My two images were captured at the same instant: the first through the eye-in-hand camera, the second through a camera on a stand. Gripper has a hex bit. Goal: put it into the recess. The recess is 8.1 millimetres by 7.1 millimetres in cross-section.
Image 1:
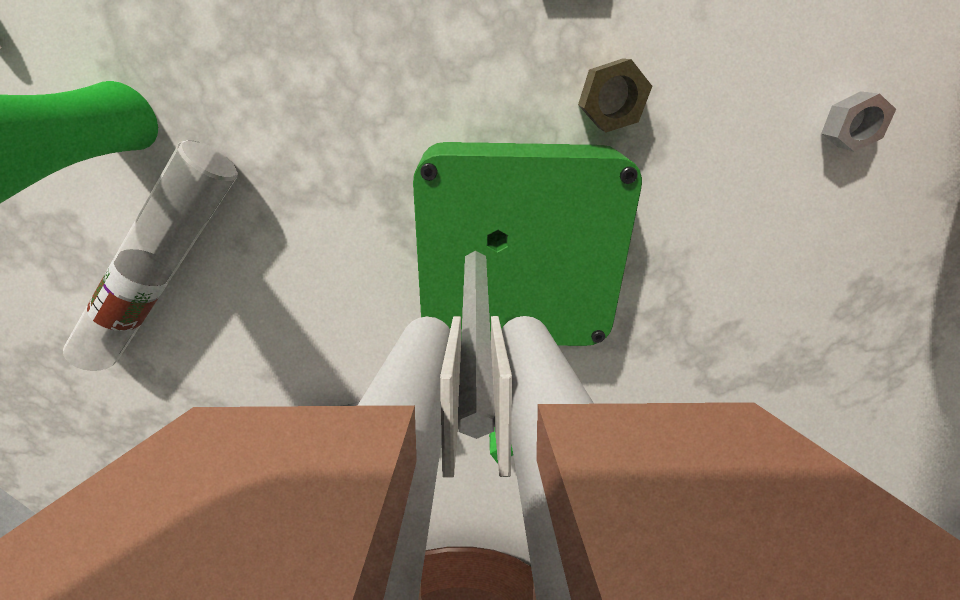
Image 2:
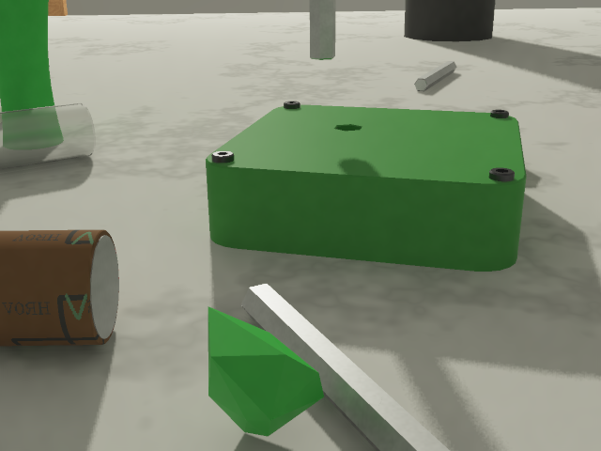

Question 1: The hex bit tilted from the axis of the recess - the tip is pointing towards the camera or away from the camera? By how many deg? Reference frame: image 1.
0°

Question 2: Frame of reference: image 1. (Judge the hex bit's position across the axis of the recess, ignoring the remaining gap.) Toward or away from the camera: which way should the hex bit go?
Away from the camera

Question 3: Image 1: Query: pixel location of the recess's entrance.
x=497, y=241

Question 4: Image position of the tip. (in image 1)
x=475, y=261

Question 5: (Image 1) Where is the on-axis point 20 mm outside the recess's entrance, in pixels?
x=500, y=265

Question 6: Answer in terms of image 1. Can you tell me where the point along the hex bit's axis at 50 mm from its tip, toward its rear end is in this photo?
x=476, y=360

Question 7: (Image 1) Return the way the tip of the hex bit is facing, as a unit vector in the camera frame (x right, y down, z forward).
[-0.02, -0.50, 0.86]

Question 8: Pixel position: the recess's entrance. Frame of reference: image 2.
x=348, y=127

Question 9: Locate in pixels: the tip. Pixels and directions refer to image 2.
x=322, y=58

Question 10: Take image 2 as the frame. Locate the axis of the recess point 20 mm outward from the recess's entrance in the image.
x=349, y=56

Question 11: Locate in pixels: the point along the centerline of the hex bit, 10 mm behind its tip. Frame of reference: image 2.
x=322, y=21

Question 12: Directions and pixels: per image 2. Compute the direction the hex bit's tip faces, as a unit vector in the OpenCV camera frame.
[0.01, 0.93, 0.36]

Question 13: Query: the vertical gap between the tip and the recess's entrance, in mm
19.1 mm

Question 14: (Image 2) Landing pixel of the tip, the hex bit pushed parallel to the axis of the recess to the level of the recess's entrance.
x=322, y=125

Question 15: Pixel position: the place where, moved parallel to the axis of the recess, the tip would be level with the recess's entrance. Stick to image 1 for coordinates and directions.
x=475, y=237
